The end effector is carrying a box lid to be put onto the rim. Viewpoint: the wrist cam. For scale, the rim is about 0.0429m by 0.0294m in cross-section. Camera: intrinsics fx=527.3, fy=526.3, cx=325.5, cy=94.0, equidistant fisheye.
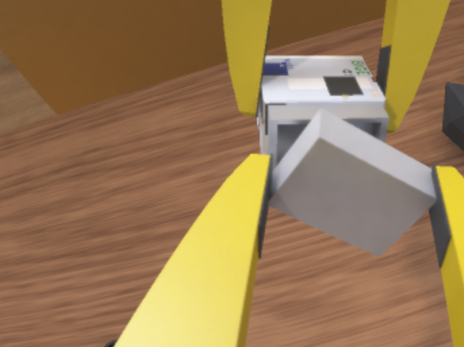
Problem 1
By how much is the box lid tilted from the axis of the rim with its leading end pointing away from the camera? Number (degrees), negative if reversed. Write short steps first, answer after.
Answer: Leading end at [351, 171]
10 mm back along its center line: [351, 189]
If it were straight, that would be at [357, 187]
The difference has a component of 0.1 px farther from the camera
At about 2.26 px/mm, that's 0.1 / 2.26 = 0.0 mm
Its back end leans asin(0.0 / 10) = 0° that way
=> 0
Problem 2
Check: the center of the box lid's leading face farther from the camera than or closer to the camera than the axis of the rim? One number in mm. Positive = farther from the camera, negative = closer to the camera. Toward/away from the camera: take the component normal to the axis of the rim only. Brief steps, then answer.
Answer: Leading end at [351, 171], rim at [328, 153]
Gap along the axis ≈ 9.4 mm
Pushed straight on, it lands at [346, 156]
Its miss has a component of 8.7 px farther from the camera
Scale that way ≈ 2.21 px/mm
Offset = 8.7 / 2.21 = 3.9 mm
=> 3.9
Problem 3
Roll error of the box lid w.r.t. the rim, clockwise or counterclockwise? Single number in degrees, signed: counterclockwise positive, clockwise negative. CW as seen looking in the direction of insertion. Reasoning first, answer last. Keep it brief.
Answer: Across its leading end, its midline runs from [294, 141] to [403, 197]
Matched to the rim, that would run from [285, 166] to [415, 175]
So it's rolled about 28° clockwise
=> -28
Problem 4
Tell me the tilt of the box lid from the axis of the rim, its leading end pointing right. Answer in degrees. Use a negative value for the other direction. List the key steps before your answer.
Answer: Leading end at [351, 171]
10 mm back along its center line: [351, 189]
If it were straight, that would be at [357, 187]
The difference has a component of 5.6 px left
At about 2.93 px/mm, that's 5.6 / 2.93 = 1.9 mm
Its back end leans asin(1.9 / 10) = 11° that way, so its leading end points right
=> 11
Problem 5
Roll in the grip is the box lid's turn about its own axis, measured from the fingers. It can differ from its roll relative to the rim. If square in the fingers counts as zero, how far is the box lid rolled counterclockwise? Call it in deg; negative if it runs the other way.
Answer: -28
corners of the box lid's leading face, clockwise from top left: [320, 107], [431, 168], [376, 224], [271, 173]
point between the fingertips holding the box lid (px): [351, 175]
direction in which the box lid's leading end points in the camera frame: [0.02, -0.50, 0.86]
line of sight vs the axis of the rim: 35°
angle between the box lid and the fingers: 0°
